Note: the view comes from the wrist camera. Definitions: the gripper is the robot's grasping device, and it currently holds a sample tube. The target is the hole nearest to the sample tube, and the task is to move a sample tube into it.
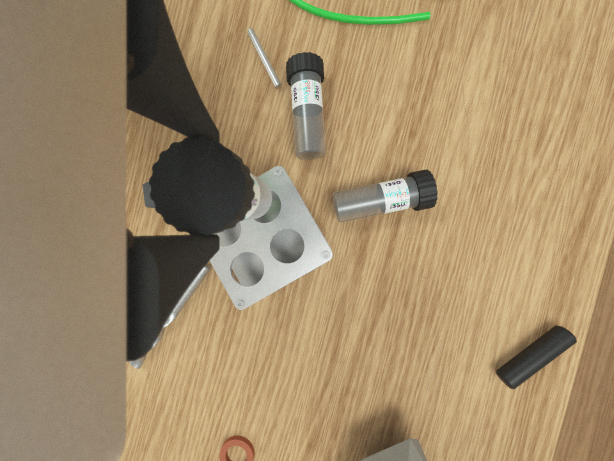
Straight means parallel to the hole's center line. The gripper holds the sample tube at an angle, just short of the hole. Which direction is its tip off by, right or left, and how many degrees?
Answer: Left, 2 degrees

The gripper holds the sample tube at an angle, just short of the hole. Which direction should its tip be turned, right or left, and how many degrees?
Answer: Right, 2 degrees

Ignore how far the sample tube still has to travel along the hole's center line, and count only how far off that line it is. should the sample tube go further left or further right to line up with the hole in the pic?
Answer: further left

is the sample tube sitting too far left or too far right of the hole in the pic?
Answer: too far right

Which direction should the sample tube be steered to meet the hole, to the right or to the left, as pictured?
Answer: It should be steered to the left.

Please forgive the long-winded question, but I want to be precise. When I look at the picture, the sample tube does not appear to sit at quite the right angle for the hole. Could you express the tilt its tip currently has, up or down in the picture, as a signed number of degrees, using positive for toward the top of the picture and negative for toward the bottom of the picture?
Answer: +5°
